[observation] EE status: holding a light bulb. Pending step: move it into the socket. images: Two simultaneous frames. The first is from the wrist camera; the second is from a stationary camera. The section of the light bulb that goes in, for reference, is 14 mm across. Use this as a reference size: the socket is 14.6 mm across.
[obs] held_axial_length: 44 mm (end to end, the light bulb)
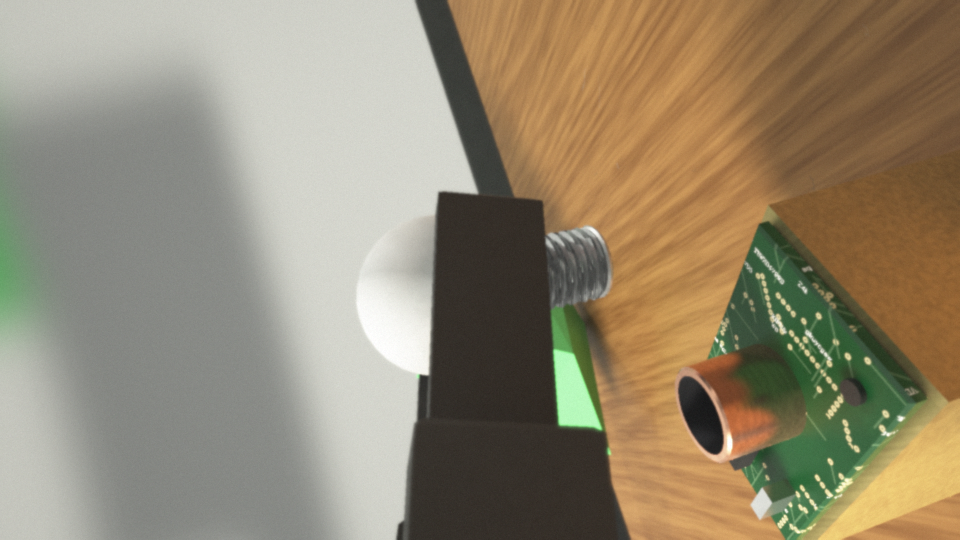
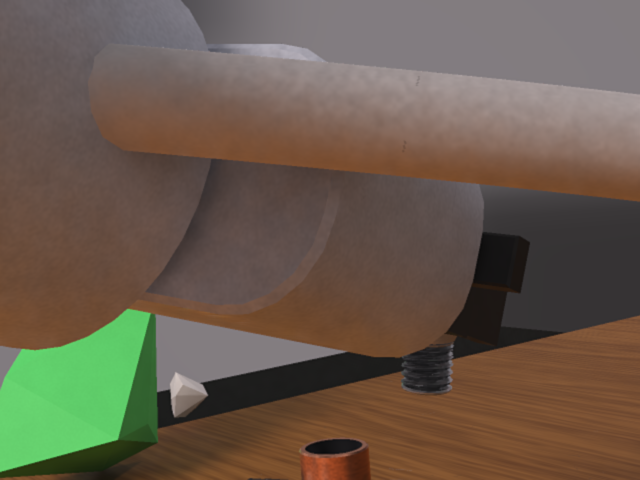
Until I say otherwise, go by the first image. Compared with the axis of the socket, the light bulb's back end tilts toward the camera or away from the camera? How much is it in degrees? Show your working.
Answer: If it were straight, the light bulb would be seen about 70° from end-on
It's seen about 64° from end-on
Its back end leans 70 - 64 = 6° toward the camera, so its leading end points away from the camera
Answer: 6 degrees toward

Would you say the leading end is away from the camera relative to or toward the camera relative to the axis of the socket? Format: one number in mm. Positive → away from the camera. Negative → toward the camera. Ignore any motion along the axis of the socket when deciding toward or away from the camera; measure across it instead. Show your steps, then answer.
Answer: The first image: leading end at [596, 261], socket at [699, 415]
The second image: leading end at [426, 388], socket at [333, 446]
Let g be the gap along the axis, d the offset away from the first image's camera, and s the offset downward in the first image
s ≈ -31.9 mm
In the first image it looks 6.5 mm out along the axis: 0.92 g + 0.4 d + 0.05 s = 6.5
In the second image it looks 26.1 mm across the axis (right is positive): -0.57 d - 0.82 s = 26.1
Solving: g = 8.8 mm, d = 0.1 mm
Answer: +0.1
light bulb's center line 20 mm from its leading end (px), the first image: [495, 282]
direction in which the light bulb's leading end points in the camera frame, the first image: [0.94, -0.19, 0.28]
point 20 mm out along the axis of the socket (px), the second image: [327, 368]
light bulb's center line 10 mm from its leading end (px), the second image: [427, 352]
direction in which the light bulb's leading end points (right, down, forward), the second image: [-0.03, 0.99, 0.13]
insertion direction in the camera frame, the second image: [0.08, 0.99, 0.06]
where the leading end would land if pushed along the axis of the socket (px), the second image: [428, 420]
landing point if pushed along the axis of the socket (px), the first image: [639, 249]

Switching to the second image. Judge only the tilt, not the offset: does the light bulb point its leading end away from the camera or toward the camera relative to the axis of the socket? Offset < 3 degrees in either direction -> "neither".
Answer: away

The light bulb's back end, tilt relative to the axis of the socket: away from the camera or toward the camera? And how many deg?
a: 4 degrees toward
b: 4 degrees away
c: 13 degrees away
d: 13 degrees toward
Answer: a

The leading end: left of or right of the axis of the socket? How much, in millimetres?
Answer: 25.2 mm right

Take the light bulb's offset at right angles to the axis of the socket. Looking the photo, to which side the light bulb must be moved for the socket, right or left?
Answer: Left
